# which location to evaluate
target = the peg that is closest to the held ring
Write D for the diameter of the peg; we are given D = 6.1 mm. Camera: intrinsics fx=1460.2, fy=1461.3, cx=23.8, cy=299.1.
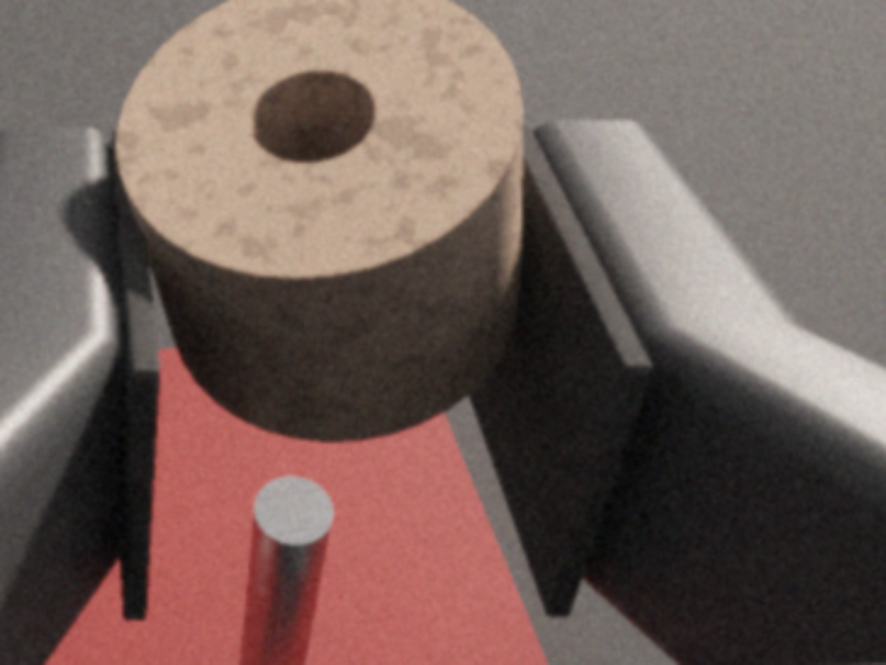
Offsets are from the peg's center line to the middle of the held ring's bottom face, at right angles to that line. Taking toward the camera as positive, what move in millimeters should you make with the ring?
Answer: -2.6 mm

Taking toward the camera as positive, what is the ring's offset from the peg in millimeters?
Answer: 2.6 mm

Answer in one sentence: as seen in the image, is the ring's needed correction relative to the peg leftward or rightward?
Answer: Its needed correction is leftward.

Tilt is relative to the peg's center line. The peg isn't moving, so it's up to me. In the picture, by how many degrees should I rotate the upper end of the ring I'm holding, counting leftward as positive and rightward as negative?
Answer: -10°

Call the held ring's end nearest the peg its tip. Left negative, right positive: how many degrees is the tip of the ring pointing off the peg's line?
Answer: 10°

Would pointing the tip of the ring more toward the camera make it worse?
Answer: No

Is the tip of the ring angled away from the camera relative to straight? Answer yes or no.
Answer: yes
